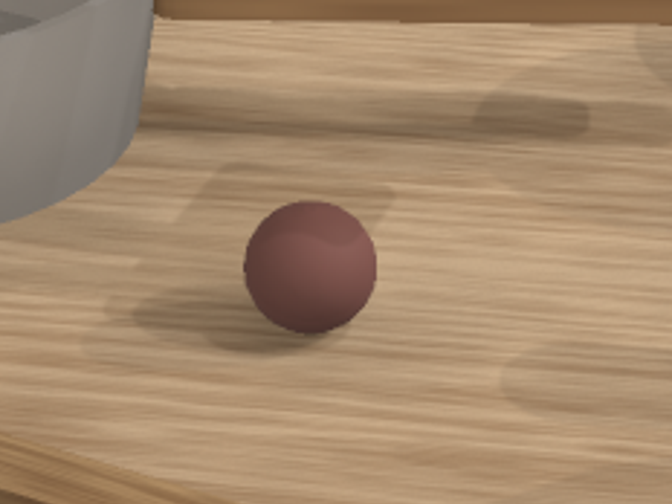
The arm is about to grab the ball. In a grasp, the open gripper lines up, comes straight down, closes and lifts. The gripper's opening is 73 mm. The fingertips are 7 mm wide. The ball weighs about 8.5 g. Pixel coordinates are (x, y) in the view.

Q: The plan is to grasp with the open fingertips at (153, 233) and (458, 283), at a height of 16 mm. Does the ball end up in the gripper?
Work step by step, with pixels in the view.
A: Way in: clear.
The fingers overlap it by 14 mm from their tips.
Width at the pads: 29 mm
Once gripped, the pads press on it about 10° from head-on.
Weight: about 8.5 g
Center of mass: (310, 267), 2 mm horizontally from the middle of where it's gripped
The pads can hold that.
Answer: Yes
